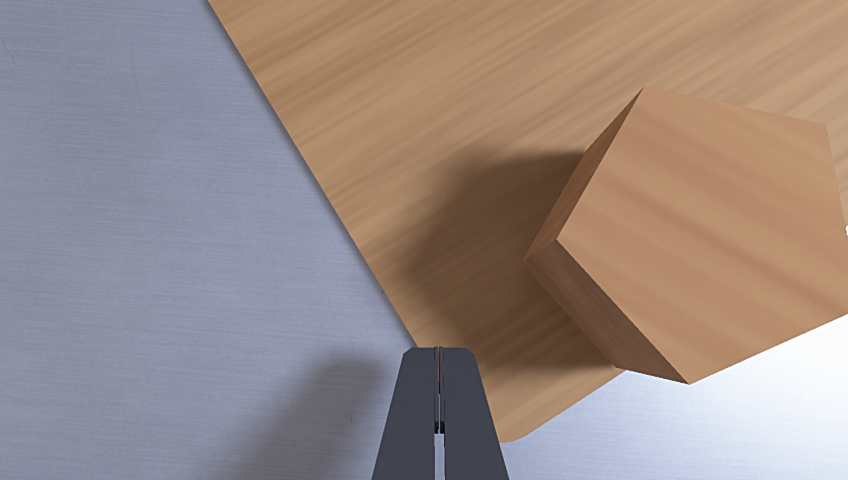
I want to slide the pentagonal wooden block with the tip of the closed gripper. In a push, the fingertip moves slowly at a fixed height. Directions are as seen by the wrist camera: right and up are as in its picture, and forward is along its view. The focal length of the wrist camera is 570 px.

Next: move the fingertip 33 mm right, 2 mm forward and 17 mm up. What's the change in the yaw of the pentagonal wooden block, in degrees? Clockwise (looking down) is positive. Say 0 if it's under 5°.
0
